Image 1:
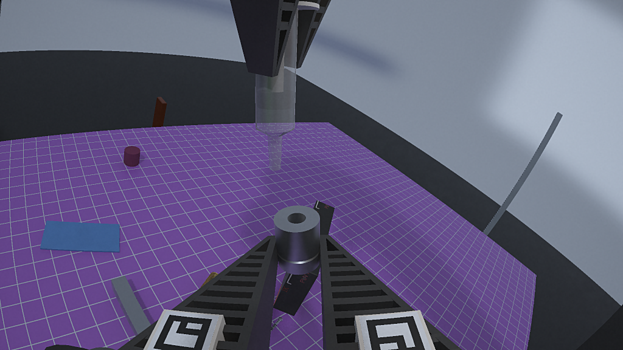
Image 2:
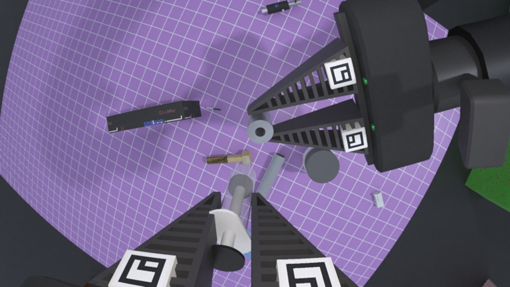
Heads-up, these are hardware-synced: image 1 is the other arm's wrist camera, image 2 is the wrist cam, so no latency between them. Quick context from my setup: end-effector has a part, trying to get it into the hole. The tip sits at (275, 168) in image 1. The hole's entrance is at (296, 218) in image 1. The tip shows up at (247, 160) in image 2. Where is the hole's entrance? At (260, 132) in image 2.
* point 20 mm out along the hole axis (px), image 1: (294, 173)
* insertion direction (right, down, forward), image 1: [0.02, 0.89, 0.46]
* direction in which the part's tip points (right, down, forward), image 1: [-0.04, 0.93, 0.37]
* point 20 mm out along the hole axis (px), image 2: (261, 146)
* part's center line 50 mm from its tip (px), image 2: (234, 212)
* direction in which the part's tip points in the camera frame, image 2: [0.10, -0.48, 0.87]
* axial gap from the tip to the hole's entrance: 15.8 mm
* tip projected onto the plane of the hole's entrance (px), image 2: (247, 147)
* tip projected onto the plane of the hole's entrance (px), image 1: (277, 201)
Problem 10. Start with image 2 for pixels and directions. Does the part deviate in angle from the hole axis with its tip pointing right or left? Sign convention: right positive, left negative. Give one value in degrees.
6
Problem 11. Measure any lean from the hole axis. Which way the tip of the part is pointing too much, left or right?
It points too much to the right.
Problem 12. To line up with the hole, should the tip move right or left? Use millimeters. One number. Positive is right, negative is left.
9.1
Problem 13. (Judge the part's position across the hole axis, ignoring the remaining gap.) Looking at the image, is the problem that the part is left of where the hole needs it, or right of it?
It's left of it.
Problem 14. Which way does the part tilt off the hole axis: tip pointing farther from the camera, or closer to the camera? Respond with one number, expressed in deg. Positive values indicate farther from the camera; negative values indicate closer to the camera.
1
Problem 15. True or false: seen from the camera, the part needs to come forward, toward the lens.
True
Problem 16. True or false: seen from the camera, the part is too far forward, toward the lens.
False
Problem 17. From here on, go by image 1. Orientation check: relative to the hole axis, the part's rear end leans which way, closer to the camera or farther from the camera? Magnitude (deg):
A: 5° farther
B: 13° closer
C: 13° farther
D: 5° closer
A
